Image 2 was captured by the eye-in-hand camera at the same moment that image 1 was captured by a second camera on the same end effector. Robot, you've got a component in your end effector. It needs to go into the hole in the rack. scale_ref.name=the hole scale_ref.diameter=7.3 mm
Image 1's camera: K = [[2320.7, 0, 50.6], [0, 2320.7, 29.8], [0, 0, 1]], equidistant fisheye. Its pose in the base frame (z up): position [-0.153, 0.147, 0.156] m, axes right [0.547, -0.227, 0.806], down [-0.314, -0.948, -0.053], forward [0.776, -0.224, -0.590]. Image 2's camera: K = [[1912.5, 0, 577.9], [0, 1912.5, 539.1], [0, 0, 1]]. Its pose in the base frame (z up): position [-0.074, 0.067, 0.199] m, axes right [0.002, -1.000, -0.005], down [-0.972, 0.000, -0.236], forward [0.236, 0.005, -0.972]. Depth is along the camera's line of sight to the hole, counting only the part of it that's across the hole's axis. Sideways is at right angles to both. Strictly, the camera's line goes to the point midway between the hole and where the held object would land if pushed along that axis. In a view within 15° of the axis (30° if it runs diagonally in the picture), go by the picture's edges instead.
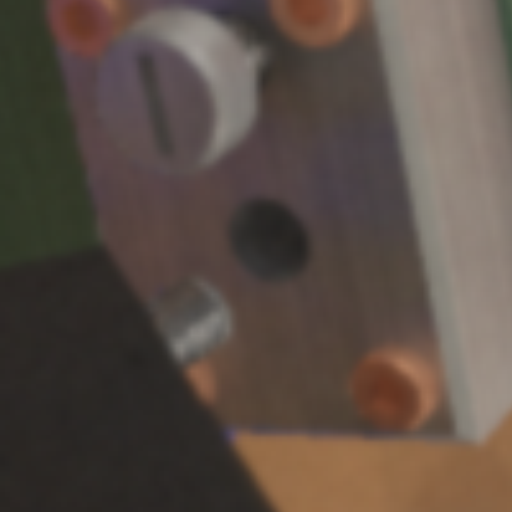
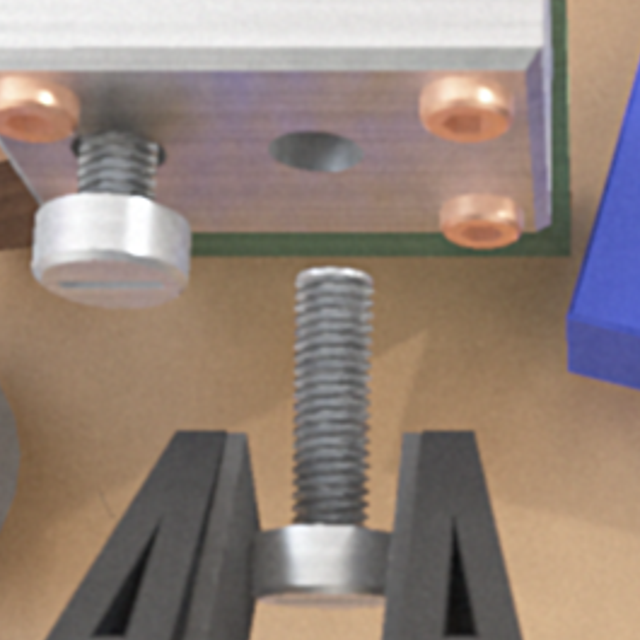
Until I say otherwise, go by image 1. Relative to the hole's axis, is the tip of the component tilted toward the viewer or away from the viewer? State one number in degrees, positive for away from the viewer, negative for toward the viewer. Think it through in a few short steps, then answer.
Tip at (199, 312)
10 mm back along its center line: (119, 369)
If it were straight, that would be at (129, 370)
The difference has a component of 7.9 px away from the viewer
At about 10.39 px/mm, that's 7.9 / 10.39 = 0.8 mm
Its tail end leans asin(0.8 / 10) = 5° that way, so its tip points toward the viewer
So: -5
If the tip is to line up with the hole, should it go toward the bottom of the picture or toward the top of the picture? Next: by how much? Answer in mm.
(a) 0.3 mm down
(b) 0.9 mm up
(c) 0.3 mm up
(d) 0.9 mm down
b
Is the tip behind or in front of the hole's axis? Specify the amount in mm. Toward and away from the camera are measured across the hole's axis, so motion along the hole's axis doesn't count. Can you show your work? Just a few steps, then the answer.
Image 1: tip at (199, 312), hole at (268, 240)
Image 2: tip at (334, 278), hole at (315, 151)
Let g be the gap along the axis, d the offset away from image 1's camera, and s the offset downward in image 1
s ≈ 0.9 mm
In image 1 it looks 7.4 mm out along the axis: 0.61 g + 0.79 d = 7.4
In image 2 it looks 9.3 mm out along the axis: 0.91 g + 0.31 d - 0.28 s = 9.3
Solving: g = 9.9 mm, d = 1.7 mm
So: Behind, 1.7 mm
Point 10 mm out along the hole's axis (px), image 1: (204, 292)
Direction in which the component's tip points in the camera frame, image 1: [0.62, -0.32, 0.72]
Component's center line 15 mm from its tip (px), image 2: (331, 473)
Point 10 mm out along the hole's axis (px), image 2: (311, 274)
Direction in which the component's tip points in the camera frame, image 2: [0.00, -0.99, 0.15]
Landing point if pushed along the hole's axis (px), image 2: (338, 156)
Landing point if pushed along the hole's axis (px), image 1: (263, 260)
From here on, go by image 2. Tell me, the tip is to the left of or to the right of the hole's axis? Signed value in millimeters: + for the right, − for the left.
1.8
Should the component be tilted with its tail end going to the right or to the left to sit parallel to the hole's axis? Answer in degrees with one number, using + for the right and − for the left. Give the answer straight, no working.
-1
